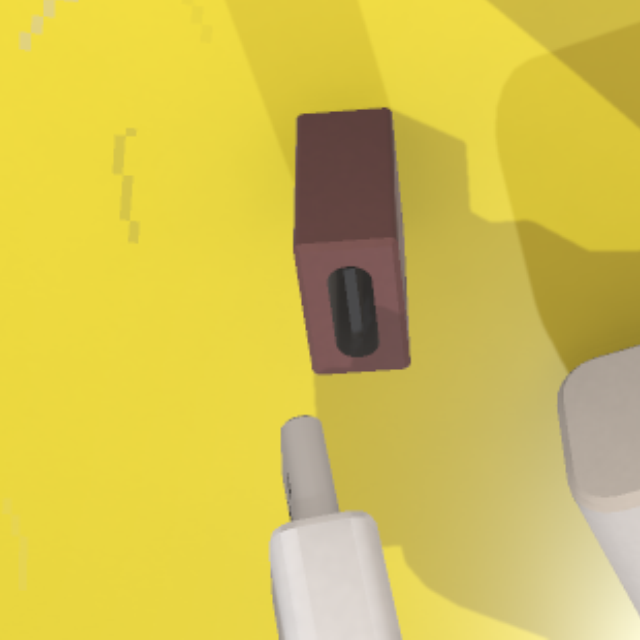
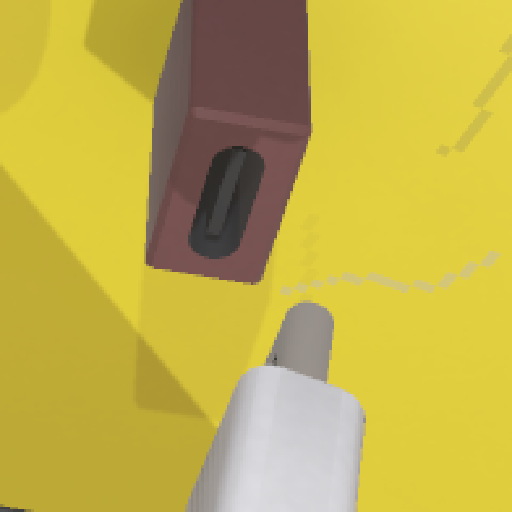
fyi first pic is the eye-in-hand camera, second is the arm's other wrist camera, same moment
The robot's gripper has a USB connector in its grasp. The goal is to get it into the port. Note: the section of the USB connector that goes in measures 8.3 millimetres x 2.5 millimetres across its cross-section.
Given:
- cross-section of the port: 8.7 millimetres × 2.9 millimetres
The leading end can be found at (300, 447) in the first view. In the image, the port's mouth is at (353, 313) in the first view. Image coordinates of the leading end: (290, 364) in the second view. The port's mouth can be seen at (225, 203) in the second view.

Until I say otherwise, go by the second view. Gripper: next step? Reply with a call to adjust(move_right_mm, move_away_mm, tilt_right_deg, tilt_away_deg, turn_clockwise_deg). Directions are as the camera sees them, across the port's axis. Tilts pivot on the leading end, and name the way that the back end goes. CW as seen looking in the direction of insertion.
adjust(-3.4, -0.5, 7, 13, -5)

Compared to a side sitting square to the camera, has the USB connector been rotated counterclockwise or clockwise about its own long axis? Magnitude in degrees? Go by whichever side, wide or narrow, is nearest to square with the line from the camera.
12 degrees clockwise
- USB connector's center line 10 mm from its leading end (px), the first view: (331, 602)
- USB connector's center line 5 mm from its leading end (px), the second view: (280, 428)
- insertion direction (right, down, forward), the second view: [0.01, -0.57, 0.82]
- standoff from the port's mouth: 10.6 mm
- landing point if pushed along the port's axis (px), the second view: (287, 210)
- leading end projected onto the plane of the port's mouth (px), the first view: (303, 319)

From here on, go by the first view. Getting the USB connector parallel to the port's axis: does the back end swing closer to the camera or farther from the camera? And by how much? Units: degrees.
10 degrees closer
